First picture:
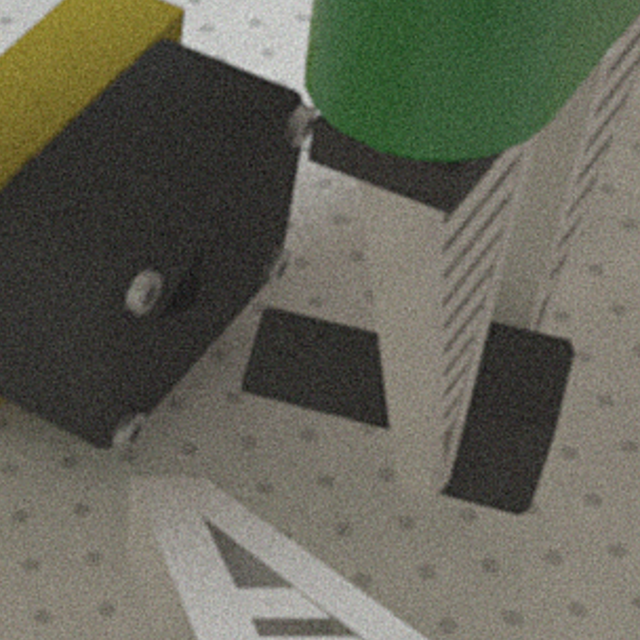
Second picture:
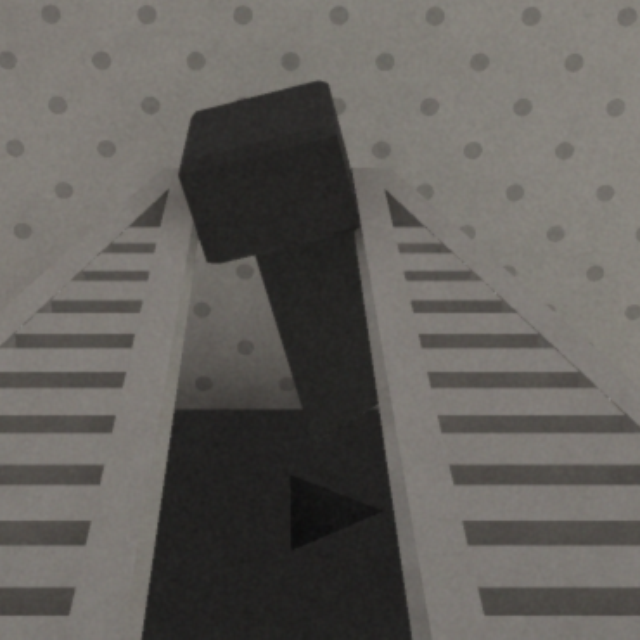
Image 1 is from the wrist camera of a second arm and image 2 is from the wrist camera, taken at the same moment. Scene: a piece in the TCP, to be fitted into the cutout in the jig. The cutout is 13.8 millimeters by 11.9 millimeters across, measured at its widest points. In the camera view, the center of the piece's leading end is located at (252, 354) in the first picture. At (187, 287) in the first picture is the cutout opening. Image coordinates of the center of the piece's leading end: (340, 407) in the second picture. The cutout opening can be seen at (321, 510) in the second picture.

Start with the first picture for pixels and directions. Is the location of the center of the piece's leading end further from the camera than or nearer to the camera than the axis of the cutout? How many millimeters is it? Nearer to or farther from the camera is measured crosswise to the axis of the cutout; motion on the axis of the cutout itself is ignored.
Further, 1.5 mm
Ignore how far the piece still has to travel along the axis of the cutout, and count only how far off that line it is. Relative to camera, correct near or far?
Near
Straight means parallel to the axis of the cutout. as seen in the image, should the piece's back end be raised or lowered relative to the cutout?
it should be lowered.
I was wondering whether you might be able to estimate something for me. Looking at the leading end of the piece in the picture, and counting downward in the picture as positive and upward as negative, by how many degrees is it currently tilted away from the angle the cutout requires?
+12°
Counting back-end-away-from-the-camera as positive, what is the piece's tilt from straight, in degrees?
9 degrees
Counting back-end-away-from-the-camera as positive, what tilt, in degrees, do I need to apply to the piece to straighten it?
-9 degrees
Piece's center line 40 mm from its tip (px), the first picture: (548, 429)
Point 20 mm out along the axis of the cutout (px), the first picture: (313, 347)
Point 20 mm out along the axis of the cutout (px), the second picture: (324, 376)
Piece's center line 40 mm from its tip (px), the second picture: (257, 122)
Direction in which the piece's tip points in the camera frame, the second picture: [0.26, 0.90, 0.34]
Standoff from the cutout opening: 12.5 mm
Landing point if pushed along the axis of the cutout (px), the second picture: (338, 488)
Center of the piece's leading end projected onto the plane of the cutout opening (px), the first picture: (175, 317)
